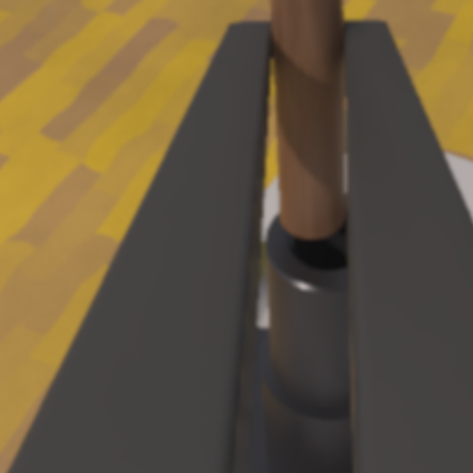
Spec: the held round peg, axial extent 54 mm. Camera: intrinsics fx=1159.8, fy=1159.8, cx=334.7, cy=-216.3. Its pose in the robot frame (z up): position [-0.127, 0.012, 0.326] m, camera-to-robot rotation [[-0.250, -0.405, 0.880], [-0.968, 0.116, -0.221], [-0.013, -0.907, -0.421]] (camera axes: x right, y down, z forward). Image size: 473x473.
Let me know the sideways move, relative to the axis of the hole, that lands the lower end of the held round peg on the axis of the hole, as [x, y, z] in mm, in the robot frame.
[-2.8, -2.0, 0.0]
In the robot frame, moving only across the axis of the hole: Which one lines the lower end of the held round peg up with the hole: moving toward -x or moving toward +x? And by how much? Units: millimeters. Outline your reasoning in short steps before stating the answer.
Move to the right ≈ 2.6 mm, along [-0.22, -0.98, 0.00]
Move further from the camera ≈ -2.3 mm, along [0.98, -0.22, 0.00]
x: 2.6 × -0.22 + -2.3 × 0.98 = -2.8 mm
So: 2.8 mm -x
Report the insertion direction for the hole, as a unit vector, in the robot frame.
[0.00, 0.00, -1.00]
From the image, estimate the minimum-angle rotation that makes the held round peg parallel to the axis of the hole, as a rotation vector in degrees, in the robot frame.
[0, 0, 0]
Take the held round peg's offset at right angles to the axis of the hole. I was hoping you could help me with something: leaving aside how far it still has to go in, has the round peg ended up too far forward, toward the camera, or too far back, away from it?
back
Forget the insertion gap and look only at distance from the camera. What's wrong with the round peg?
Too far from the camera.
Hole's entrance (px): [329, 237]
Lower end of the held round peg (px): [312, 213]
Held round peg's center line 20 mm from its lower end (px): [310, 115]
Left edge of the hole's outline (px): [293, 238]
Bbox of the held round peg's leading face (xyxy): [279, 188, 345, 238]
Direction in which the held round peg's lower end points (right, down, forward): [0.01, 0.91, 0.42]
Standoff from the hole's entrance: 3.1 mm
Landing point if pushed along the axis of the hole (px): [313, 227]
